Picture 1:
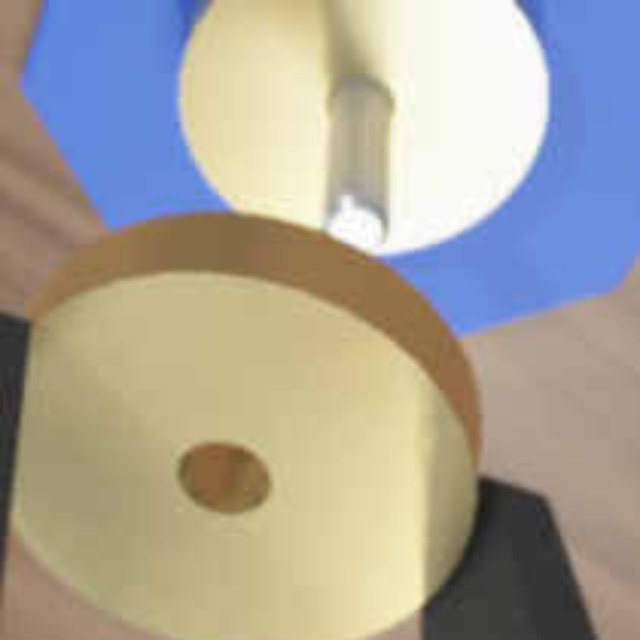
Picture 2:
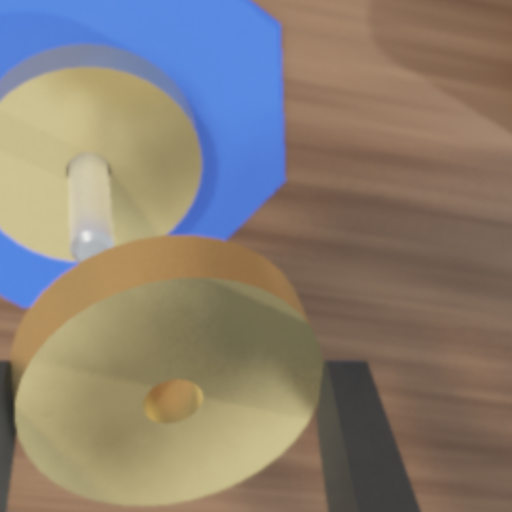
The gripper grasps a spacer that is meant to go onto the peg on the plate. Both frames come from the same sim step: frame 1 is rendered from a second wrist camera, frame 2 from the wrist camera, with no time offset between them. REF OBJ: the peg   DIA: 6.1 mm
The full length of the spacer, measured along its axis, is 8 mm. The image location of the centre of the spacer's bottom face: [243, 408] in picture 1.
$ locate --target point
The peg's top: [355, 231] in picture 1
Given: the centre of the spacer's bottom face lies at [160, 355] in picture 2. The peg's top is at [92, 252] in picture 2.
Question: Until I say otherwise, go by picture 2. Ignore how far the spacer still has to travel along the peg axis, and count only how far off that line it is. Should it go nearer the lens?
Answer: No
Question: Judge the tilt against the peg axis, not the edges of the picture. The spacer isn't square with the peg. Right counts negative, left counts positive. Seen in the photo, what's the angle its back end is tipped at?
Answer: -6°
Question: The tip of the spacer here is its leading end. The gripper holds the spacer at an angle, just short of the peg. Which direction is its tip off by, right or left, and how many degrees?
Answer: Left, 6 degrees
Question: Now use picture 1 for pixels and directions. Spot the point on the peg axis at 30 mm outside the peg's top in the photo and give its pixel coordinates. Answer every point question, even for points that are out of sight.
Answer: [345, 474]
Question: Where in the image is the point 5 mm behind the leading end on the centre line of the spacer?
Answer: [231, 452]
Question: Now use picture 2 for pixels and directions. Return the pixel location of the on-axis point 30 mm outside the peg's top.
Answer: [100, 409]
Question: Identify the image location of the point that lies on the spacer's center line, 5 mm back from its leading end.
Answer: [168, 384]
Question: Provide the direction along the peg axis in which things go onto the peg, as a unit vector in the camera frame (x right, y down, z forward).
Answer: [-0.09, -0.62, 0.78]
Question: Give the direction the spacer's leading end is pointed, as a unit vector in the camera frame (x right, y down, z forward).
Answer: [-0.19, -0.61, 0.77]
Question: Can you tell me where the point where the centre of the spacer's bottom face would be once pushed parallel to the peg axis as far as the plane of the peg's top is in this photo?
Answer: [145, 234]
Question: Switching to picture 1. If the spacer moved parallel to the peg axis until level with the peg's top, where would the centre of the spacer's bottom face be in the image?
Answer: [265, 220]
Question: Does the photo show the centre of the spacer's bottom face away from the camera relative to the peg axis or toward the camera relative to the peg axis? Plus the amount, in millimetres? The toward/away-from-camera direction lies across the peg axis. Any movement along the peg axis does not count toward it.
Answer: 0 mm
